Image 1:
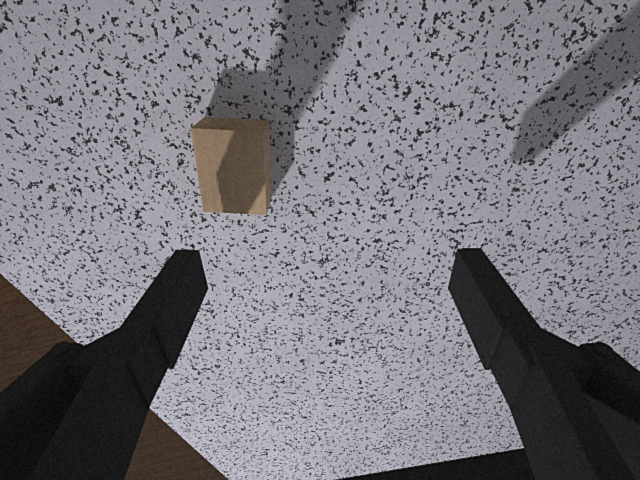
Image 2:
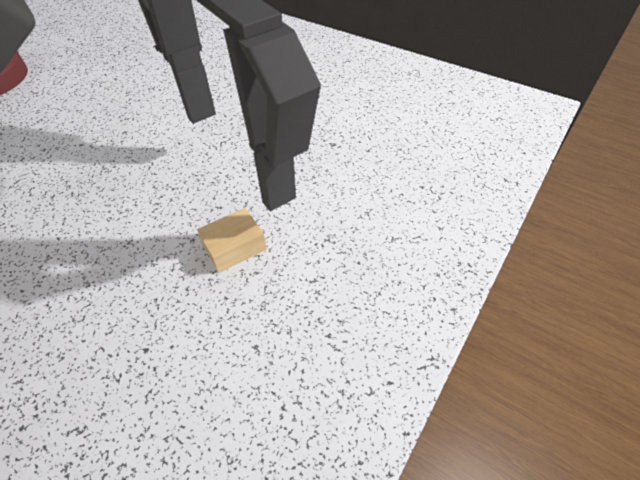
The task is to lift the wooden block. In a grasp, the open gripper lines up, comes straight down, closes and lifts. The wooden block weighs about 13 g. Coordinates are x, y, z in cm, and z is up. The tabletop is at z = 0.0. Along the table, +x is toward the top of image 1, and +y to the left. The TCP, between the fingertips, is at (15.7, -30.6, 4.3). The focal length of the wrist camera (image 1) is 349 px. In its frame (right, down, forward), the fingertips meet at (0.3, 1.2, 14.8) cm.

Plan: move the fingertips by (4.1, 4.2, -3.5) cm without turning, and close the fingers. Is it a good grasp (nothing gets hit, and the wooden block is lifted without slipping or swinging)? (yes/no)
yes

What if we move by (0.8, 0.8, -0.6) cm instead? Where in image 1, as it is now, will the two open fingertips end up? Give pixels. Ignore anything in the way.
(186, 246) and (431, 245)

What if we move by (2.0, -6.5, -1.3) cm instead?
(357, 214) and (608, 213)
